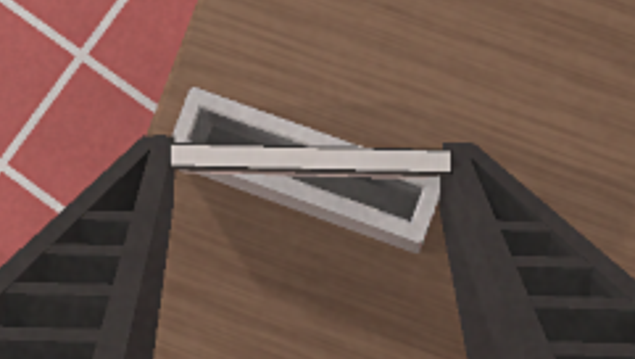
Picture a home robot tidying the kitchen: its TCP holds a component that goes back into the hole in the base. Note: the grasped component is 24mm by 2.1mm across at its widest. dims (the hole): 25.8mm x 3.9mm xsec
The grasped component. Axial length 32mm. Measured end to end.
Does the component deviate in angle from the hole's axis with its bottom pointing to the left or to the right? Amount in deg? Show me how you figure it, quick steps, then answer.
Bottom at (301, 165)
30 mm back along its center line: (310, 158)
If it were straight, that would be at (285, 117)
The difference has a component of 23.7 px to the right
At about 11.67 px/mm, that's 23.7 / 11.67 = 2.0 mm
Its back end leans asin(2.0 / 30) = 4° that way, so its bottom points to the left
Answer: left, 4°

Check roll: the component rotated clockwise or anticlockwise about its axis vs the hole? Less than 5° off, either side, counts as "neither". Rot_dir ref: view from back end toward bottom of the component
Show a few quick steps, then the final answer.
Across its bottom, its midline runs from (301, 175) to (302, 155)
Matched to the hole, that would run from (298, 175) to (305, 156)
So it's rolled about 19° anticlockwise
Answer: anticlockwise

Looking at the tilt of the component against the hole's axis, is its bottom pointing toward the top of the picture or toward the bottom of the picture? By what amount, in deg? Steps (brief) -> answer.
Bottom at (301, 165)
30 mm back along its center line: (310, 158)
If it were straight, that would be at (285, 117)
The difference has a component of 41.2 px toward the bottom of the picture
At about 11.56 px/mm, that's 41.2 / 11.56 = 3.6 mm
Its back end leans asin(3.6 / 30) = 7° that way, so its bottom points toward the top of the picture
Answer: up, 7°

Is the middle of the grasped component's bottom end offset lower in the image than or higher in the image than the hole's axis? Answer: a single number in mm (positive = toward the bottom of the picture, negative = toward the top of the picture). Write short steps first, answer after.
Bottom at (301, 165), hole at (304, 163)
Gap along the axis ≈ 9.0 mm
Pushed straight in, it lands at (305, 177)
Its miss has a component of 13.2 px toward the bottom of the picture
Scale that way ≈ 9.14 px/mm
Offset = 13.2 / 9.14 = 1.4 mm
Answer: 1.4

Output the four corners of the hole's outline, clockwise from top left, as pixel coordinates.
(200, 107), (423, 187), (411, 221), (188, 140)

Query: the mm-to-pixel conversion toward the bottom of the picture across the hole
9.1

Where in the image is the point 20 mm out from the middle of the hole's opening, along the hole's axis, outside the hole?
(295, 135)

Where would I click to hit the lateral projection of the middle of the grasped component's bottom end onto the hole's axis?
(301, 151)
